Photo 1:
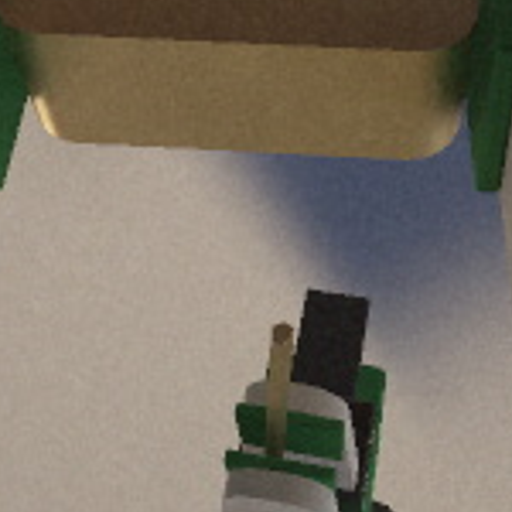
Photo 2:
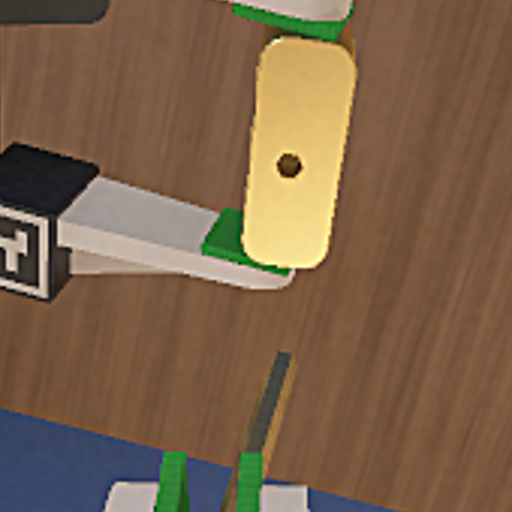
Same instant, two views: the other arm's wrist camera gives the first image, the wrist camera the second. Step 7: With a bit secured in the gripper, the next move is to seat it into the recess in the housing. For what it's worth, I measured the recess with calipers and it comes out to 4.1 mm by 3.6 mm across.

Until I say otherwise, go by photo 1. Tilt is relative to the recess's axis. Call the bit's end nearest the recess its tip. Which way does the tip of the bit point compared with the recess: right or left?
Right
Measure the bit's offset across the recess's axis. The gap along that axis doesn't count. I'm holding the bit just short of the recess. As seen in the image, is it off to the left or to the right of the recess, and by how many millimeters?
To the right, 1.2 mm
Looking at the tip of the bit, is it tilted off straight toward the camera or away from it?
Away
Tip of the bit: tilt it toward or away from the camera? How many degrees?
Toward, 8°
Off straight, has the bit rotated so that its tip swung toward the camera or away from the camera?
Away from the camera
